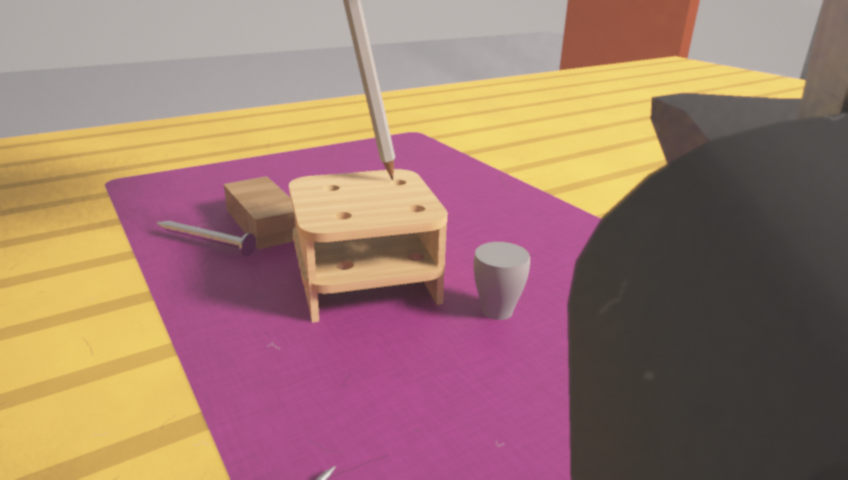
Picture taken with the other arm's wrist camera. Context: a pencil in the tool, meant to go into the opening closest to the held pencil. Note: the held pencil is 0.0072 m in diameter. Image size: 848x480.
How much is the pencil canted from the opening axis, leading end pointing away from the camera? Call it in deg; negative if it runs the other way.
1
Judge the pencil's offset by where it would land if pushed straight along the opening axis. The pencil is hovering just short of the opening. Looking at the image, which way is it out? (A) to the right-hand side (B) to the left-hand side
B
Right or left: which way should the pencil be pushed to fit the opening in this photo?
It should be pushed to the right.
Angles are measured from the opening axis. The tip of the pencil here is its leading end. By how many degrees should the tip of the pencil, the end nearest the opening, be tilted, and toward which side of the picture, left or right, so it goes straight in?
12° to the left
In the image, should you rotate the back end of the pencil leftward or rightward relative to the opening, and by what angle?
Rightward, 12°
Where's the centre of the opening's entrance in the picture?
[398, 182]
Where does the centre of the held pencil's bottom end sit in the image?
[392, 180]
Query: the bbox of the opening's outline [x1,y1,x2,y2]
[390, 179, 406, 185]
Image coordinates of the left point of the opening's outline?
[390, 182]
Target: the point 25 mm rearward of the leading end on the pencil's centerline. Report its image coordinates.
[381, 130]
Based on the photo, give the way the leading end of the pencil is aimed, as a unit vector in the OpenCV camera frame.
[0.18, 0.87, 0.47]
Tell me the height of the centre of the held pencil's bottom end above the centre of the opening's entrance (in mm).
0.2
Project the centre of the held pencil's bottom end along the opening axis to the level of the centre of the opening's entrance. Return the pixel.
[392, 180]
